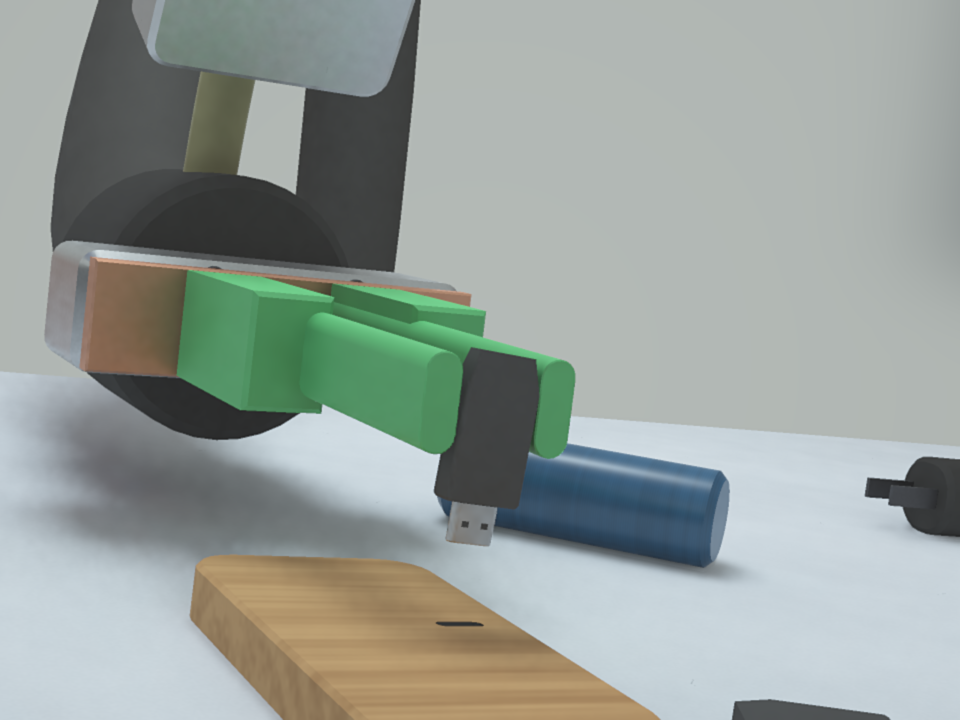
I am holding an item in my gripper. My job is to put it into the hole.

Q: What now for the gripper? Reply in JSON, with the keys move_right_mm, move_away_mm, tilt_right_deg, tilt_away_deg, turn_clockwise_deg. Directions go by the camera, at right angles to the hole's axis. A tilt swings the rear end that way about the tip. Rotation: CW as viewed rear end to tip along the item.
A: {"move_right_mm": 0.5, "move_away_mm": -1.5, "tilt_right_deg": -3, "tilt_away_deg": -4, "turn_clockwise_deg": 1}
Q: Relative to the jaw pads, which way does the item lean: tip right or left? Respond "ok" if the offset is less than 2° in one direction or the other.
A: Left
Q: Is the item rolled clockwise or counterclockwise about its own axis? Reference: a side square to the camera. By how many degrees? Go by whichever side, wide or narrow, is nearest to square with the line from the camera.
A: Counterclockwise, 28.8°
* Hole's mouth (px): (459, 624)
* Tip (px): (467, 543)
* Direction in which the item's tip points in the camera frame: [-0.19, 0.98, 0.01]
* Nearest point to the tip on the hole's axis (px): (470, 545)
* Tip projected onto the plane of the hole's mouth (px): (457, 621)
